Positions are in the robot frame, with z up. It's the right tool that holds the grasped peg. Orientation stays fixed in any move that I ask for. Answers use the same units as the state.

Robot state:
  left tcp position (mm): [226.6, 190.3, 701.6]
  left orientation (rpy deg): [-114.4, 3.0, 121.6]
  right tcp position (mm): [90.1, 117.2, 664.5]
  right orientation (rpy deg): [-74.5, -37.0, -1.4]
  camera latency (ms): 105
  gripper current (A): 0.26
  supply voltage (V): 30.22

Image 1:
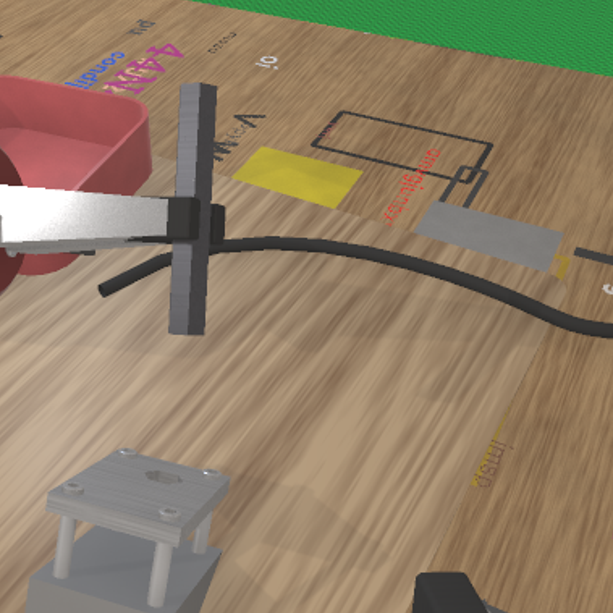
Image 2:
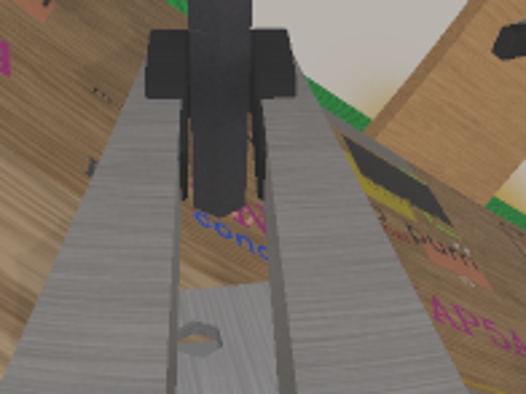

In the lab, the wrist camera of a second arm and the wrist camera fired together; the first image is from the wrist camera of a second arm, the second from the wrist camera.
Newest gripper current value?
0.26 A
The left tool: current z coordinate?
701.6 mm
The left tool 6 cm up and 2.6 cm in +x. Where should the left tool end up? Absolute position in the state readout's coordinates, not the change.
[252.6, 190.3, 761.6]
